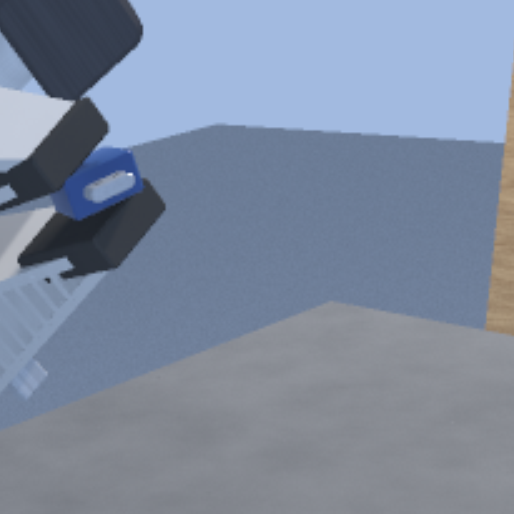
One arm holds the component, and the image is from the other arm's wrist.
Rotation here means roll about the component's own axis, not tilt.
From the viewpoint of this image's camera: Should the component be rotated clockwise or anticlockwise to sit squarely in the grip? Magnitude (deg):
Anticlockwise, 19°
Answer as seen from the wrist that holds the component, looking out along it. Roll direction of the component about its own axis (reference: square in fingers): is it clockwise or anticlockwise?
Anticlockwise
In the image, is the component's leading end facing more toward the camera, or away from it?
Toward
